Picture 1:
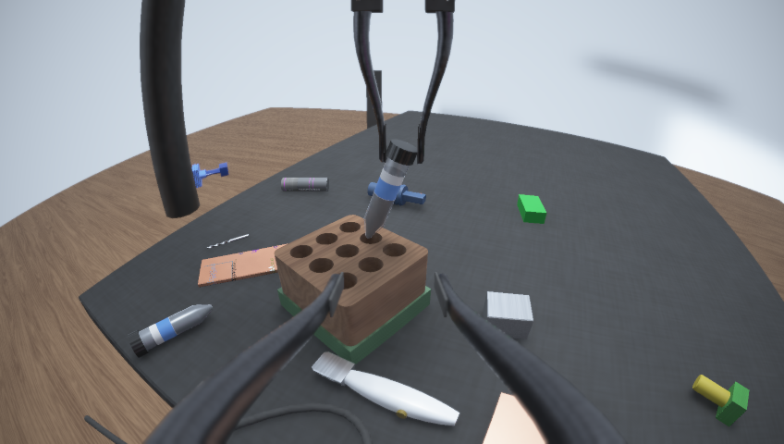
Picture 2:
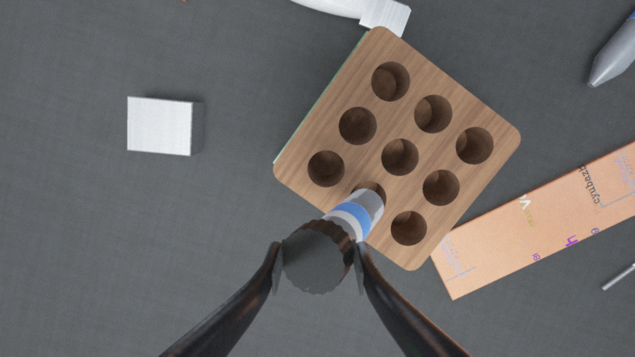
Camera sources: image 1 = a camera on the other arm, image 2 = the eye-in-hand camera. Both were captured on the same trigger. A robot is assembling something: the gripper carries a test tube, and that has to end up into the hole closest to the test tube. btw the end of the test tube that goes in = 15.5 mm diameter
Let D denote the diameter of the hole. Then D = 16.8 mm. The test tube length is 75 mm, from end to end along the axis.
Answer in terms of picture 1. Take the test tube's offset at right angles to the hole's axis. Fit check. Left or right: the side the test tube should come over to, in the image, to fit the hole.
Right
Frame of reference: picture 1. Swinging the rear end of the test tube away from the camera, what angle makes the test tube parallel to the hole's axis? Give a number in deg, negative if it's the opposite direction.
+2
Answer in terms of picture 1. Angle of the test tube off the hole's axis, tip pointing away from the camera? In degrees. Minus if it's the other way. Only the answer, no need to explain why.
+2
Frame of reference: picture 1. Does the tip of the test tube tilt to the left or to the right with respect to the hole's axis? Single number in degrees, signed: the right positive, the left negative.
-20
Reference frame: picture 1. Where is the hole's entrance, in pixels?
[370, 237]
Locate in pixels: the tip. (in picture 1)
[368, 236]
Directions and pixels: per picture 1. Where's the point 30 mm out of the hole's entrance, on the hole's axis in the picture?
[369, 201]
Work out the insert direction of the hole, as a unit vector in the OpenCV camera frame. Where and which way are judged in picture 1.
[0.00, 0.87, 0.49]
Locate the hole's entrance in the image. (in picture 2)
[368, 199]
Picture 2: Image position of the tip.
[373, 198]
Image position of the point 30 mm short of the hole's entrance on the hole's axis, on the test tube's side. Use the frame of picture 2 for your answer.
[377, 216]
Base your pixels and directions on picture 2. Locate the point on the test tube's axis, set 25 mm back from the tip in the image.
[358, 213]
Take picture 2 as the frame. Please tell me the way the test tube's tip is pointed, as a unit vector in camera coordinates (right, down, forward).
[0.35, -0.19, 0.92]
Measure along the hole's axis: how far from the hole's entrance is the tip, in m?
0.001 m
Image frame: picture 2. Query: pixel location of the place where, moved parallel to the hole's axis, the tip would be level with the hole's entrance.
[372, 198]
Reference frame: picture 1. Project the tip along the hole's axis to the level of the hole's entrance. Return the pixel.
[368, 237]
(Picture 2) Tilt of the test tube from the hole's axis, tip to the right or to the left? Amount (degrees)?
20 degrees right
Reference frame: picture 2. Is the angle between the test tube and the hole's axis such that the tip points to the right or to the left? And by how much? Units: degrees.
20 degrees right
